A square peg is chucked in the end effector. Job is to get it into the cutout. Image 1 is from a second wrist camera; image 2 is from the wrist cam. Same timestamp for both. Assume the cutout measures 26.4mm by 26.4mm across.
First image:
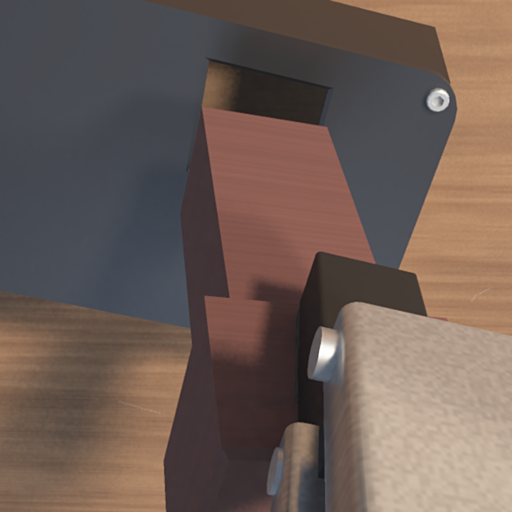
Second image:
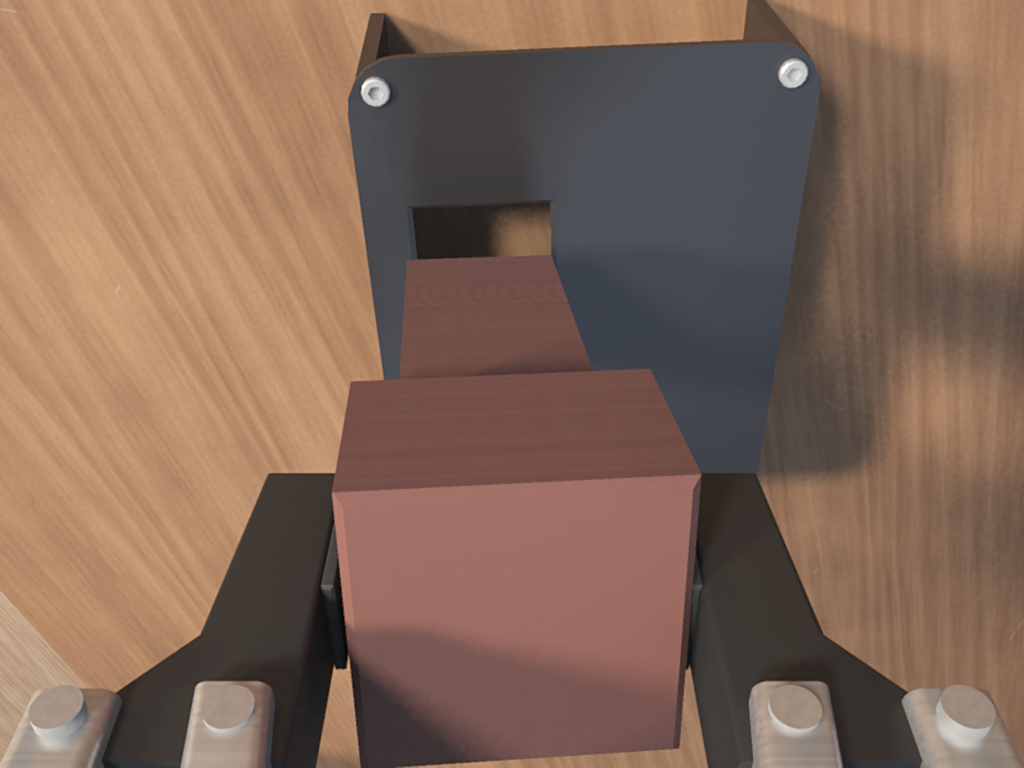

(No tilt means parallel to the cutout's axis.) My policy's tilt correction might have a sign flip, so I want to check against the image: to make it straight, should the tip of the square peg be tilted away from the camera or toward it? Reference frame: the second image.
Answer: The tip should be tilted toward the camera.
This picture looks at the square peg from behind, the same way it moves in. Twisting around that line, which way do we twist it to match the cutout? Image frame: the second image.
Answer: Counterclockwise.
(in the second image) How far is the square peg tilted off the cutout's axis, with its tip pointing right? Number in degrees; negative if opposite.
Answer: -2
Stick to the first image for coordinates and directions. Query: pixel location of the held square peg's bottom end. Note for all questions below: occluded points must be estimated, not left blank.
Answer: [251, 169]
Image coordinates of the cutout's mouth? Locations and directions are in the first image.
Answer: [257, 131]
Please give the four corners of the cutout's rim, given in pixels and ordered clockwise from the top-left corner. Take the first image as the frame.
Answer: [208, 62], [328, 91], [300, 193], [190, 169]
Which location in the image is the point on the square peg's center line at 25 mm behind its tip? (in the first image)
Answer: [267, 244]
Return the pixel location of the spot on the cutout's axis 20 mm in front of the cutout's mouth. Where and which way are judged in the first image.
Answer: [249, 174]
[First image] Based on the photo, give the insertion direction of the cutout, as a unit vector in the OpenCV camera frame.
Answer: [0.03, -0.62, 0.78]
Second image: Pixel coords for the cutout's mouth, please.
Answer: [484, 267]
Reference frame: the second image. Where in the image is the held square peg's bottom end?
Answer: [480, 322]
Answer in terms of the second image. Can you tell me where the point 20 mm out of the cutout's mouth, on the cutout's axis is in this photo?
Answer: [486, 324]
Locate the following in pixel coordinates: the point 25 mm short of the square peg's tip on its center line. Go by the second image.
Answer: [488, 380]
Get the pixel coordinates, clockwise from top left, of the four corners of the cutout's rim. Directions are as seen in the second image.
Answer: [411, 210], [551, 204], [552, 320], [423, 326]
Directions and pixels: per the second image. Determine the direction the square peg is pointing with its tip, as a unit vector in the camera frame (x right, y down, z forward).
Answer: [-0.08, -0.42, 0.90]
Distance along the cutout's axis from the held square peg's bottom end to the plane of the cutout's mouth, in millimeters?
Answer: 19.6 mm
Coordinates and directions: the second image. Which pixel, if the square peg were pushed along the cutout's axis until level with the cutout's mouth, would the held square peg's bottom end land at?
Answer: [479, 267]
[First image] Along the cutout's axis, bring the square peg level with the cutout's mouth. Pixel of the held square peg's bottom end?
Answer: [258, 127]
